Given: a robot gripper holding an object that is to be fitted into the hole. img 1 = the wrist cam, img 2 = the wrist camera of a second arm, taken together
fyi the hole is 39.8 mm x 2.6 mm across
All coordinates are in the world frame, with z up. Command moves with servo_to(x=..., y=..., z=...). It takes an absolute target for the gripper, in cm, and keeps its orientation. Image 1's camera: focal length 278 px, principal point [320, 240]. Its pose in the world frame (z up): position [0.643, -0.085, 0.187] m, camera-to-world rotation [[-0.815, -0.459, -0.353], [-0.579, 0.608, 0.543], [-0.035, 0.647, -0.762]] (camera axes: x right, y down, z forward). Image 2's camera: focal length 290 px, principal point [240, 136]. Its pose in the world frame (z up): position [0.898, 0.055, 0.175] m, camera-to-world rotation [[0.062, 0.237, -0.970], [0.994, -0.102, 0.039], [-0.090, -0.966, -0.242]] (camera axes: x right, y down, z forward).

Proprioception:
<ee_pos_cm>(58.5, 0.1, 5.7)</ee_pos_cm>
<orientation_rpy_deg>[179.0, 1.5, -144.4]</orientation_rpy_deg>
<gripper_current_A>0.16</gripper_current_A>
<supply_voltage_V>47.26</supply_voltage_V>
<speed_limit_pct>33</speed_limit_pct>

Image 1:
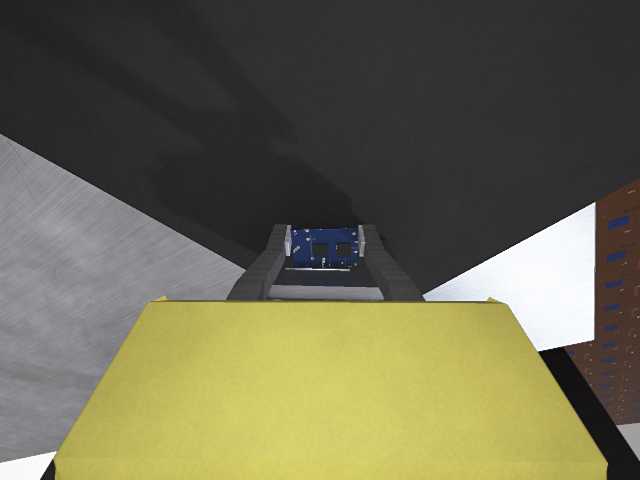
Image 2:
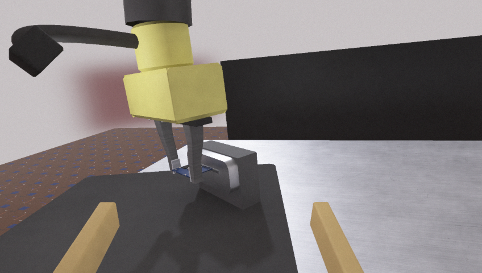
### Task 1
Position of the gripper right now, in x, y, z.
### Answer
(58.5, 0.1, 5.7)
